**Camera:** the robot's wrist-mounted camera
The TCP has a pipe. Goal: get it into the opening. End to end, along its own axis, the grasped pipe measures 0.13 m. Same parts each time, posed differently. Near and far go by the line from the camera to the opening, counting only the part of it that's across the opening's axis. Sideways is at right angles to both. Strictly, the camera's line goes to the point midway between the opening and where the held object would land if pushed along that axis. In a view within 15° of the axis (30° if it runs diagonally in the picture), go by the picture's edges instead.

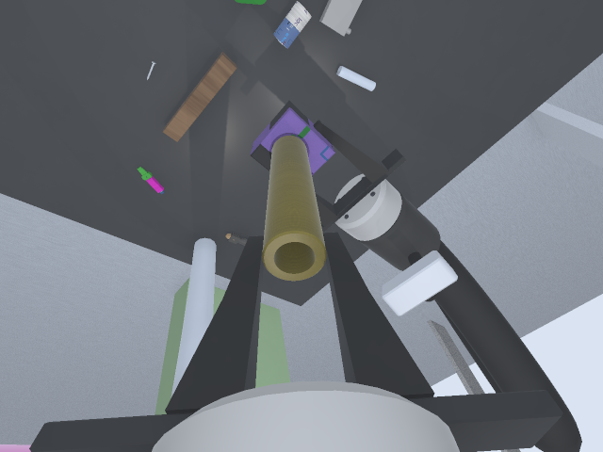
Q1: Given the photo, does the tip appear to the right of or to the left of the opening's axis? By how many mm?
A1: 0.0 mm
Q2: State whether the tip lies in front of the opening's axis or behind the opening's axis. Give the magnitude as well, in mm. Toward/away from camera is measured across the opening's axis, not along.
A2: 0.0 mm
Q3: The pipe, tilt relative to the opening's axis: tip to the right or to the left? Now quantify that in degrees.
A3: 0°

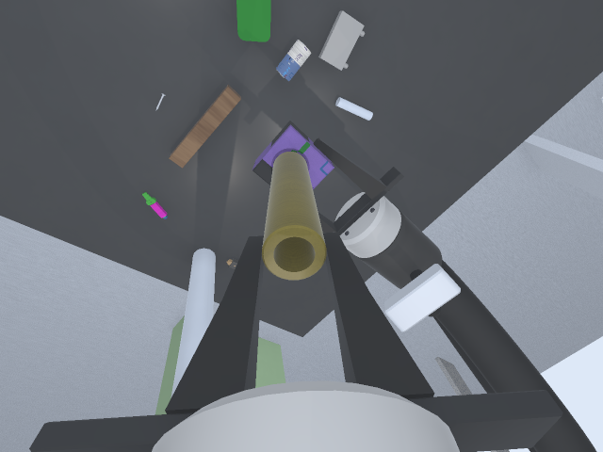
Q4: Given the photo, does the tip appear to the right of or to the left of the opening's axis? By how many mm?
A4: left, 0.1 mm
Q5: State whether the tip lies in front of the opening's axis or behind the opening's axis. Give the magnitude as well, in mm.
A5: behind, 0.1 mm
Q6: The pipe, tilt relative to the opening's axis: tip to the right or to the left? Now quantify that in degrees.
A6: 0°

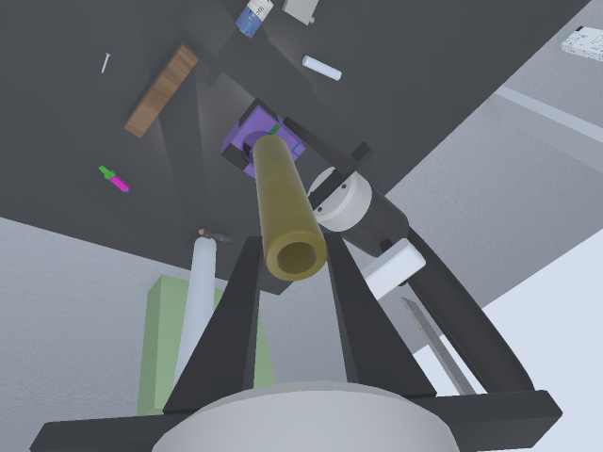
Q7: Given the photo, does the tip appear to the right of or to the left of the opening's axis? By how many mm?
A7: right, 7.6 mm
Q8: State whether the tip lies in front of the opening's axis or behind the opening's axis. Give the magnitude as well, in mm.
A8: behind, 0.6 mm
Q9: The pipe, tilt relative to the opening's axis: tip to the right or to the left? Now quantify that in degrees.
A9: left, 1°

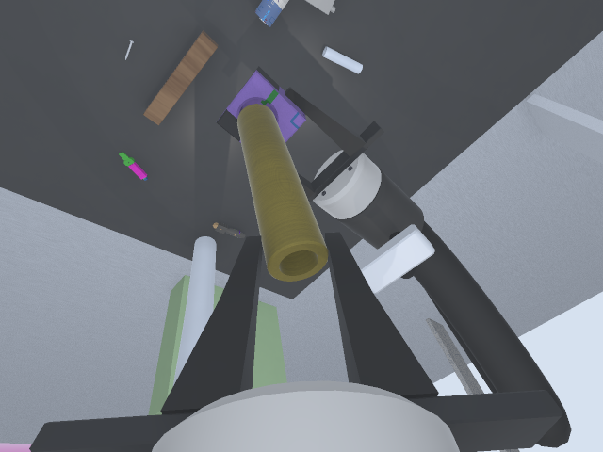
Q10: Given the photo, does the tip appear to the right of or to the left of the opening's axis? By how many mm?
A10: 0.0 mm
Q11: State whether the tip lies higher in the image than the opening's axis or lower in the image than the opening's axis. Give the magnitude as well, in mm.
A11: 0.0 mm
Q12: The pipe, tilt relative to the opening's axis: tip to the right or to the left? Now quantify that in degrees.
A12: left, 11°

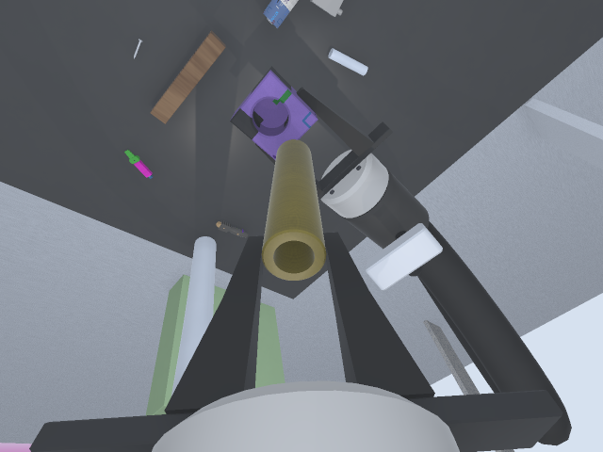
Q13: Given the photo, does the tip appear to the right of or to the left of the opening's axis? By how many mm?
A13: right, 18.6 mm
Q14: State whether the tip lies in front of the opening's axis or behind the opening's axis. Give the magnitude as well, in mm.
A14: behind, 27.2 mm
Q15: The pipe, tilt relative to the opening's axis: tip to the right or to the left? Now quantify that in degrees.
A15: right, 2°

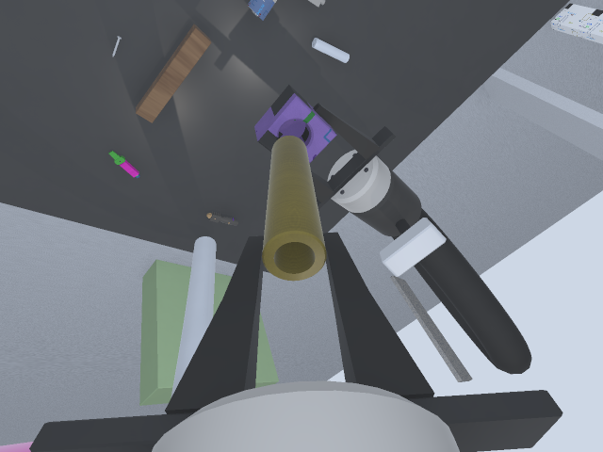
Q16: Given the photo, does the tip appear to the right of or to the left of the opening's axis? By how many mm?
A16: left, 9.3 mm
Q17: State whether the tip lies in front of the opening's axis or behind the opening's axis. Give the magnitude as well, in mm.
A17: behind, 1.0 mm
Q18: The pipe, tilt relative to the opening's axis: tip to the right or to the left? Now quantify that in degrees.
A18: right, 6°

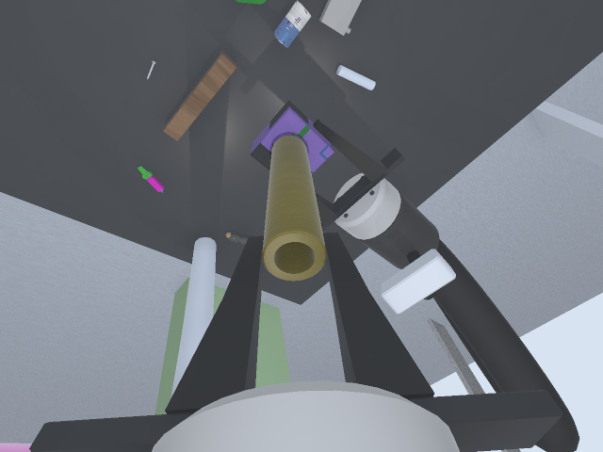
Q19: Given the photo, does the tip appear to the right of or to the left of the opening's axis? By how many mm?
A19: right, 0.2 mm
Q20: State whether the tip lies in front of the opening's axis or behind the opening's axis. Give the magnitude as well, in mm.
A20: 0.0 mm
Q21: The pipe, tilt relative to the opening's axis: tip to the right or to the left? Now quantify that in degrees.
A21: 0°

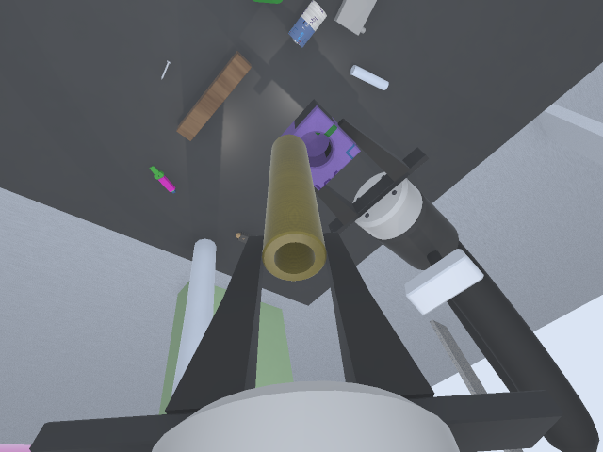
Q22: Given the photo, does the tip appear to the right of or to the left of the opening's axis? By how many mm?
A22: left, 20.6 mm
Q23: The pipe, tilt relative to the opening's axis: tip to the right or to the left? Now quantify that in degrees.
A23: 0°
